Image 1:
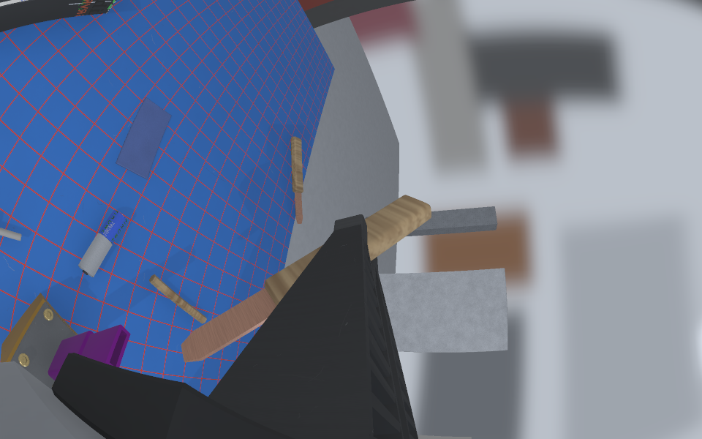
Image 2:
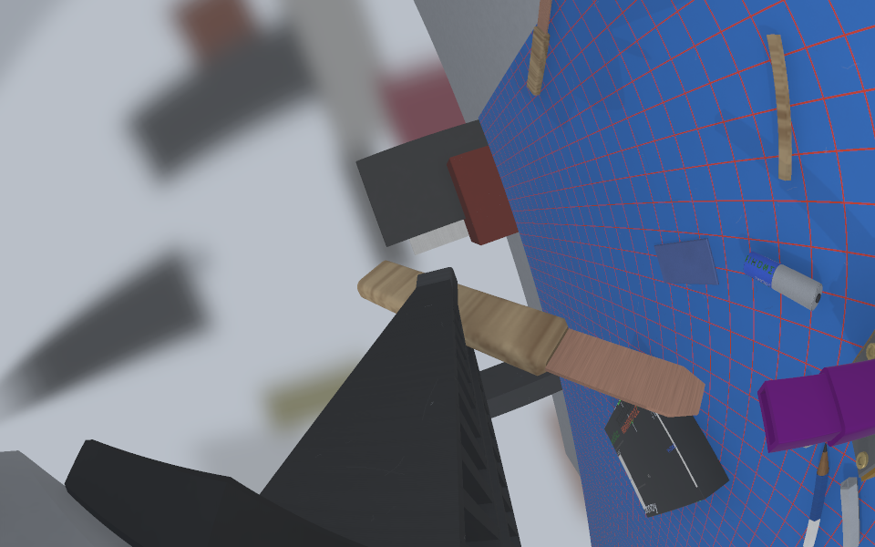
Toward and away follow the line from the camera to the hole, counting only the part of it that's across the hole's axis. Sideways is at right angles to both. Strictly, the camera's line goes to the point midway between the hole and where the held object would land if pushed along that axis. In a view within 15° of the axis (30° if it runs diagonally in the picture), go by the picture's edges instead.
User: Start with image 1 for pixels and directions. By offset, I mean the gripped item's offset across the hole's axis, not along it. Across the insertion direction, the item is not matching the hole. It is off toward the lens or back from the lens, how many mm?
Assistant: Back from the lens, 10 mm.

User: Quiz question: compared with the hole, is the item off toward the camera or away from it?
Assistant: Away from it

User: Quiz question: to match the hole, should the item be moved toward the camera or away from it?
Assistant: Toward it

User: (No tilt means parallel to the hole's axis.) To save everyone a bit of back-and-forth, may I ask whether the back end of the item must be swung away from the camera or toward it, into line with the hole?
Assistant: Toward

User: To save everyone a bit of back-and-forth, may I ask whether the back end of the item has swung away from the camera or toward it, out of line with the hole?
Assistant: Away

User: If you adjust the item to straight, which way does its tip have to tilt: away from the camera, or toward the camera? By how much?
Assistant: Away from the camera, 17 degrees

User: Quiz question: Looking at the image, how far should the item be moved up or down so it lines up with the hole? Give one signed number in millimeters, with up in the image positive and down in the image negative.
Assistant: +9 mm

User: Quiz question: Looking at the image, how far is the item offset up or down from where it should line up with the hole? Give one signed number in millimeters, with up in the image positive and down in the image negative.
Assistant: -9 mm

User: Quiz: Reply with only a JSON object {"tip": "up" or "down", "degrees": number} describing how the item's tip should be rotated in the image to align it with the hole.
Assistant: {"tip": "up", "degrees": 13}

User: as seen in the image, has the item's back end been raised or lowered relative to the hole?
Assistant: it's been raised.

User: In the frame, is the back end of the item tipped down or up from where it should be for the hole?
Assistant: up
